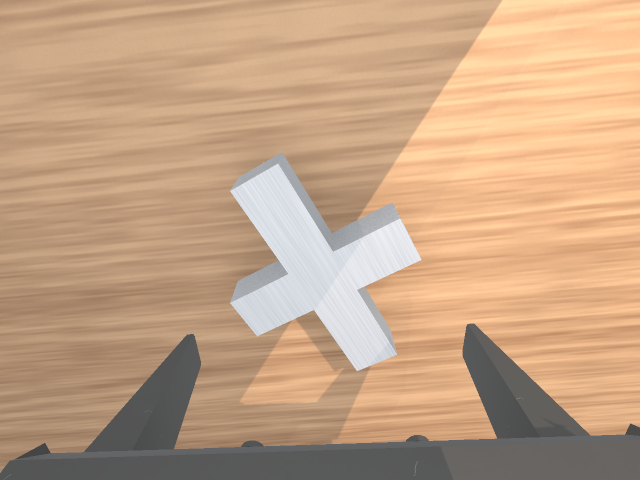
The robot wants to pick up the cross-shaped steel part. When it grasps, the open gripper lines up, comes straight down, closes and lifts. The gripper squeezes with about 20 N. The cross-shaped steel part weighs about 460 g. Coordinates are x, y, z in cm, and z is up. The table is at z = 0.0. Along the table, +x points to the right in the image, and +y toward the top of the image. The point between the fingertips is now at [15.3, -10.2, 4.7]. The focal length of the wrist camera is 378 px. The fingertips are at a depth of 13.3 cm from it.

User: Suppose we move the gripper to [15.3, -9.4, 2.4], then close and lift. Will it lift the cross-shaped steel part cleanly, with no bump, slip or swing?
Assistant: No.

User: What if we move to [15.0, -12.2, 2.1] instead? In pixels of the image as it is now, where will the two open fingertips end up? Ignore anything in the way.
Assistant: [215, 341] and [429, 333]

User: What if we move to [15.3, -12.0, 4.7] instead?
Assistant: [204, 385] and [456, 376]

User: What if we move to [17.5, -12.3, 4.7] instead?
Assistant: [263, 390] and [512, 382]

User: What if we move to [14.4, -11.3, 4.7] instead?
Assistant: [177, 370] and [434, 361]
